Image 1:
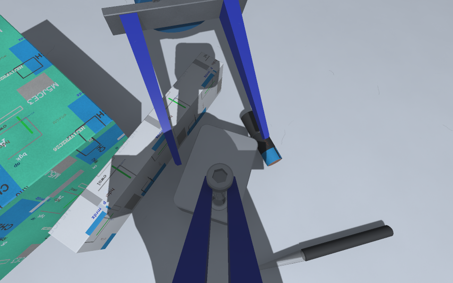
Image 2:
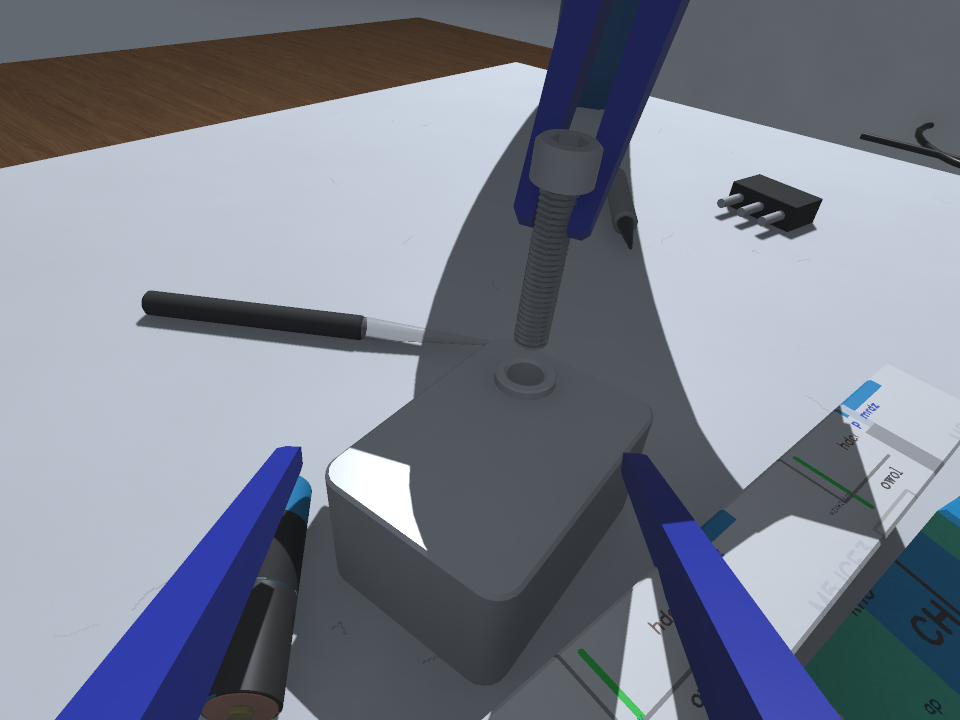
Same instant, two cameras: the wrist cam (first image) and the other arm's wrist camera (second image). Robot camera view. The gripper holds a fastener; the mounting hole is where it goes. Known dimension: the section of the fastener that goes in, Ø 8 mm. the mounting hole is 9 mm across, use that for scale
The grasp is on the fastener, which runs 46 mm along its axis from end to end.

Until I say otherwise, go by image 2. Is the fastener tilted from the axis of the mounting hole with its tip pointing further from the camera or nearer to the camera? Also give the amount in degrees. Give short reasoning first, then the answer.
If it were straight, the fastener would be seen about 54° from end-on
It's seen about 53° from end-on
Its upper end leans 54 - 53 = 1° nearer to the camera, so its tip points further from the camera
Answer: 1 degree further
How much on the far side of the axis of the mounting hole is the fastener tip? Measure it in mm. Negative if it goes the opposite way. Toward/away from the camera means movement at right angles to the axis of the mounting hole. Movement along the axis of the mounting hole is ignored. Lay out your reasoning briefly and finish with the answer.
Tip at (530, 340), mounting hole at (525, 371)
Gap along the axis ≈ 10.3 mm
Pushed straight in, it lands at (525, 375)
Its miss has a component of 3.7 px nearer to the camera
Scale that way ≈ 2.62 px/mm
Offset = 3.7 / 2.62 = 1.4 mm
Answer: -1.4
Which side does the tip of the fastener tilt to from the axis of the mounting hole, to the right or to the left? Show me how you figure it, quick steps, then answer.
Tip at (530, 340)
30 mm back along its center line: (554, 220)
If it were straight, that would be at (548, 217)
The difference has a component of 6.1 px to the right
At about 5.13 px/mm, that's 6.1 / 5.13 = 1.2 mm
Its upper end leans asin(1.2 / 30) = 2° that way, so its tip points to the left
Answer: Left
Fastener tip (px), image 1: (219, 194)
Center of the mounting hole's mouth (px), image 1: (219, 198)
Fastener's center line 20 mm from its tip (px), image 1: (219, 187)
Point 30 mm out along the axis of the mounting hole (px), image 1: (221, 191)
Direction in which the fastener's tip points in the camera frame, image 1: [-0.03, 0.39, 0.92]
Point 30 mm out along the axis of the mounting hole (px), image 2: (542, 260)
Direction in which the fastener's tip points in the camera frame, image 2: [-0.10, 0.76, 0.64]
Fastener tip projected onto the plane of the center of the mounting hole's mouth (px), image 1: (218, 196)
